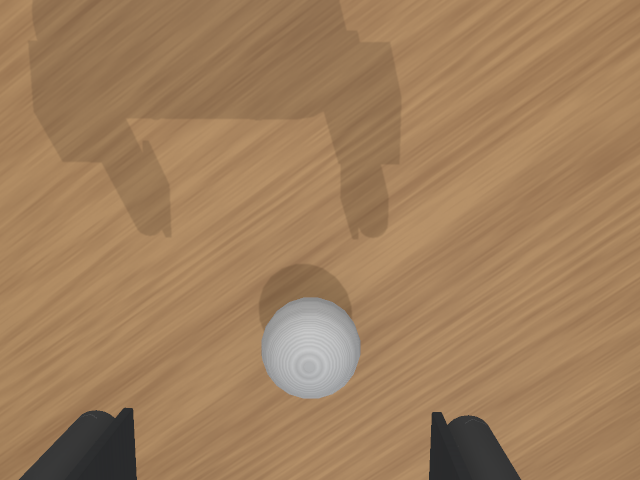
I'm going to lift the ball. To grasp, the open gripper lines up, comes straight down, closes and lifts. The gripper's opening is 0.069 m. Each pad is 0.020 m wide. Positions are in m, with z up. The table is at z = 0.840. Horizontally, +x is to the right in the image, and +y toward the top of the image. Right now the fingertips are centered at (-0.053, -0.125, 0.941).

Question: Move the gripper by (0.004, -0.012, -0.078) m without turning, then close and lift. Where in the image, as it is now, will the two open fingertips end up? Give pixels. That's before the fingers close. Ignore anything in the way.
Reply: (221, 364) and (399, 366)

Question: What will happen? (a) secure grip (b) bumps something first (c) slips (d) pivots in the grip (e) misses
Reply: a

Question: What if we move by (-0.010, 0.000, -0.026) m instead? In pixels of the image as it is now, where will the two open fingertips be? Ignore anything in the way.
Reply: (135, 397) and (377, 400)

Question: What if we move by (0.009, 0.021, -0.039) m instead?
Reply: (209, 314) and (436, 316)

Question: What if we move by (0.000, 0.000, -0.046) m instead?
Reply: (188, 368) and (401, 371)

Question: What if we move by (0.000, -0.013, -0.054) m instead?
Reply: (196, 394) and (397, 397)

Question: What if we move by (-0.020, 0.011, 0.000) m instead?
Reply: (48, 403) and (345, 407)
